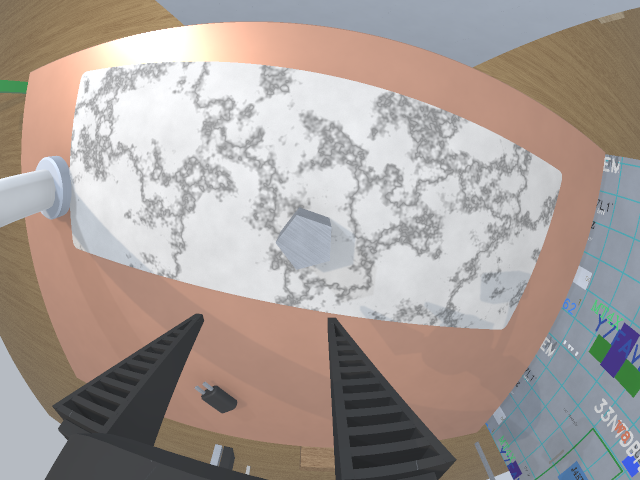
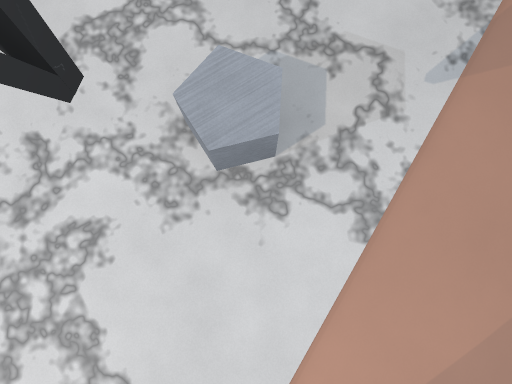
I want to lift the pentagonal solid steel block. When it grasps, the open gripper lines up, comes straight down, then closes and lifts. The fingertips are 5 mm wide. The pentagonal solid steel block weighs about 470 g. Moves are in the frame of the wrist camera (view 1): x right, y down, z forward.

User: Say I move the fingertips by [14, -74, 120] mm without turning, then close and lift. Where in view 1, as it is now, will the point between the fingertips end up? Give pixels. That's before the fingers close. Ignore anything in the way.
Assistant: [303, 205]

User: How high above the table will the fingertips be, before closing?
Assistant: 9 mm

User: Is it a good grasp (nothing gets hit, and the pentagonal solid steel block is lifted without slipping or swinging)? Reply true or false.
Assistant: false
